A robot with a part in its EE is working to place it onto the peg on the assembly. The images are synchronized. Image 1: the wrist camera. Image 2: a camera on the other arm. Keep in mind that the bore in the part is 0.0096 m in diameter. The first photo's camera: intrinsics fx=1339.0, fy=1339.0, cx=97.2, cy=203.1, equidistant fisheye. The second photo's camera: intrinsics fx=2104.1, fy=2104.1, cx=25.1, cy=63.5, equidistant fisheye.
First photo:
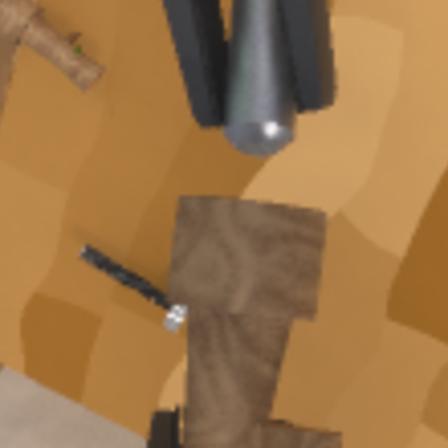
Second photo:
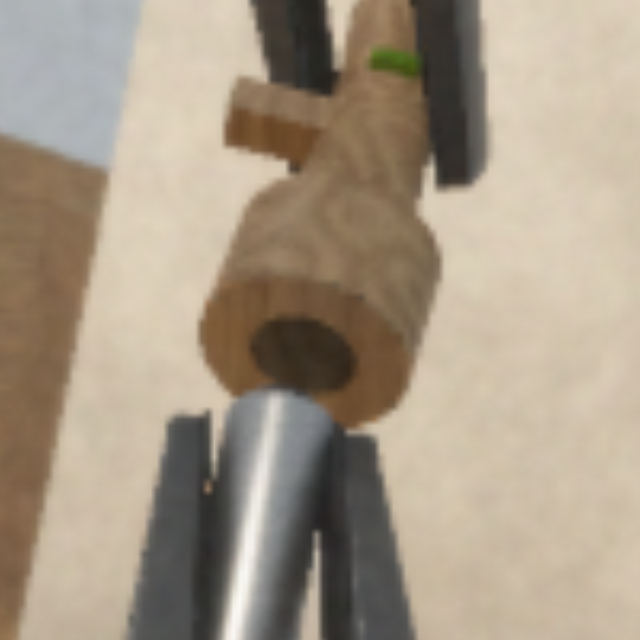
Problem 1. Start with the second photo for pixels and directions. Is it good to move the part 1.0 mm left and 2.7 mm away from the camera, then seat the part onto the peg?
No. That move goes the wrong way. Tilt the part's rear end 7° left and 12° towards the camera, pivoting on its leading end. Move the part 1.0 mm left and 2.7 mm towards the camera. Then guide it straight on.
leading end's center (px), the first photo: (253, 204)
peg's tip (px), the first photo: (257, 149)
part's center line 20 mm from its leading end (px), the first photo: (234, 360)
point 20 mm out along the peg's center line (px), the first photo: (246, 303)
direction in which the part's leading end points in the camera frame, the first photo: [0.12, -0.99, 0.04]
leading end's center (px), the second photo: (303, 356)
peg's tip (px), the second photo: (283, 402)
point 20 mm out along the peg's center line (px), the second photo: (316, 212)
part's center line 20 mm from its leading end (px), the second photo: (353, 209)
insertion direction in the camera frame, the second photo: [-0.22, 0.76, -0.61]
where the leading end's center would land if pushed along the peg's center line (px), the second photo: (292, 419)
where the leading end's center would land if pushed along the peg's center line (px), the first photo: (256, 156)

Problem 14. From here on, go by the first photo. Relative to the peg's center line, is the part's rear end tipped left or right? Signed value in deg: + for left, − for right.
3

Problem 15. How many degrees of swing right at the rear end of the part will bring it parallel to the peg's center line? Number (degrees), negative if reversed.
3
